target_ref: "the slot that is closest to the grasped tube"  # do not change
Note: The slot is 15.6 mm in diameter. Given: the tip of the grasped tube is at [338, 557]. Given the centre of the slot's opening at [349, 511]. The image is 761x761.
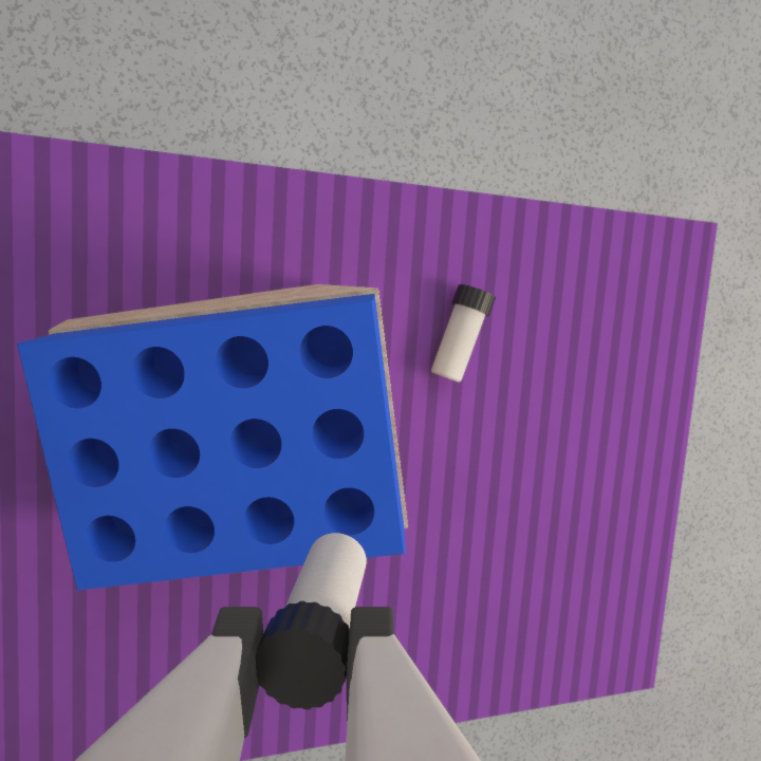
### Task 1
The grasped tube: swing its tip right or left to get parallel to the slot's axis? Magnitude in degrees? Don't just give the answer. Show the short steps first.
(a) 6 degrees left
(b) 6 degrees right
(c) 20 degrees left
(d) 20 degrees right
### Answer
Tip at [338, 557]
30 mm back along its center line: [313, 628]
If it were straight, that would be at [328, 622]
The difference has a component of 13.8 px left
At about 4.65 px/mm, that's 13.8 / 4.65 = 3.0 mm
Its rear end leans asin(3.0 / 30) = 6° that way, so its tip points right
Final answer: a
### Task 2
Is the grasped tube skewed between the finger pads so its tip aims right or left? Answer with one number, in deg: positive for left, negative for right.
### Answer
-7
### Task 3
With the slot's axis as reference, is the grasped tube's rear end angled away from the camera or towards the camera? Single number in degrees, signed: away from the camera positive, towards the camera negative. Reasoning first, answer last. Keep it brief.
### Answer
If it were straight, the grasped tube would be seen about 27° from end-on
It's seen about 32° from end-on
Its rear end leans 32 - 27 = 5° away from the camera, so its tip points towards the camera
Final answer: 5
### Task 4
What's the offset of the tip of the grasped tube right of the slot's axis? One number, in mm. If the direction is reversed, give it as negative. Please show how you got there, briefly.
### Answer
Tip at [338, 557], slot at [349, 511]
Gap along the axis ≈ 32.0 mm
Pushed straight in, it lands at [345, 508]
Its miss has a component of 3.9 px left
Scale that way ≈ 3.25 px/mm
Offset = 3.9 / 3.25 = 1.2 mm
Final answer: -1.2
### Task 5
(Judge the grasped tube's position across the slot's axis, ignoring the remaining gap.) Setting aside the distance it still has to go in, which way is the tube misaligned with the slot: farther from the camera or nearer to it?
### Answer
Nearer
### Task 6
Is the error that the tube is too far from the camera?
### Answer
No
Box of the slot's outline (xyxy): [323, 487, 374, 535]
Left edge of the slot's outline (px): [324, 508]
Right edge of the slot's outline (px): [374, 515]
